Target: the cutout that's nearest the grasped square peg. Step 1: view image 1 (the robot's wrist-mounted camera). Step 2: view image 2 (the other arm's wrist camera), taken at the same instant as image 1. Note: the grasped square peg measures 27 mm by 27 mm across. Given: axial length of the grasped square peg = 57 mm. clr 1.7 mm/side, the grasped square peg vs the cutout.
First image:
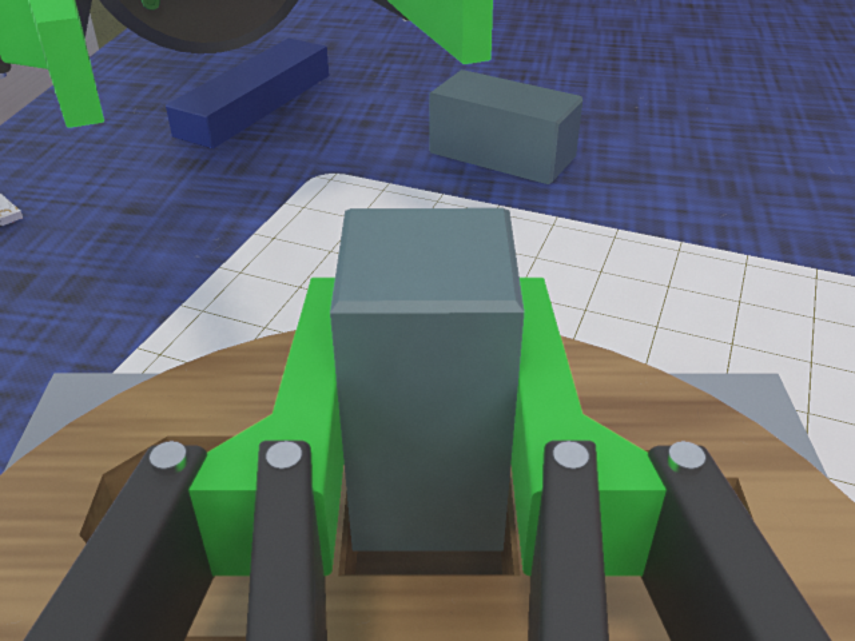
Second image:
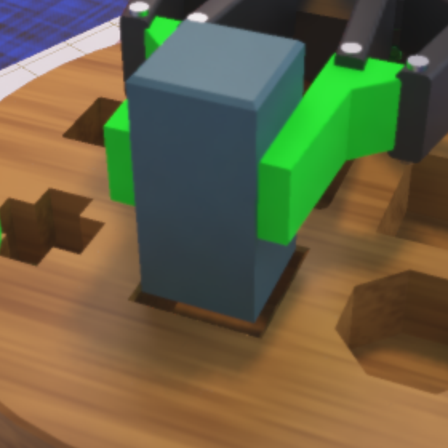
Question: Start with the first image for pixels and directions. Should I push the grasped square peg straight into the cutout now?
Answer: Yes. It's lined up and straight, so push it straight in.
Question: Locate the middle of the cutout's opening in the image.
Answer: (429, 503)
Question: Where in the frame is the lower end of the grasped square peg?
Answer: (427, 495)
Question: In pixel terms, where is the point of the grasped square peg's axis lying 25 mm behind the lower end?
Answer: (427, 402)
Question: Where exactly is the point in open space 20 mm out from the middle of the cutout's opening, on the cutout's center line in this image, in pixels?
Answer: (429, 431)
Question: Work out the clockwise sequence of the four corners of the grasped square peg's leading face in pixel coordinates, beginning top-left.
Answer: (367, 448), (488, 448), (495, 549), (359, 549)
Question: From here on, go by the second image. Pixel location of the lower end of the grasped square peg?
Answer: (220, 273)
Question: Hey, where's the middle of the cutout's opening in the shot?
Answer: (221, 273)
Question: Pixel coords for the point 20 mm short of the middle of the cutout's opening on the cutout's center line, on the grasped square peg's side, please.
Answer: (220, 205)
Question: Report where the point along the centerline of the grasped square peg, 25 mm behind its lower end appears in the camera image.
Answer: (219, 186)
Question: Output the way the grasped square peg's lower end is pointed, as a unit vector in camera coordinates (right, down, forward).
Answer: [0.00, 0.80, 0.61]
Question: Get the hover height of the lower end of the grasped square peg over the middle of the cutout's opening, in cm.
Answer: 0.1
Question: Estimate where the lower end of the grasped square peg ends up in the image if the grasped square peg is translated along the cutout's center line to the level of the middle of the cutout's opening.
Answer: (220, 276)
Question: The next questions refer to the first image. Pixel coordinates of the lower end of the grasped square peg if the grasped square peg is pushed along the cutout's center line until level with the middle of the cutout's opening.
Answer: (427, 499)
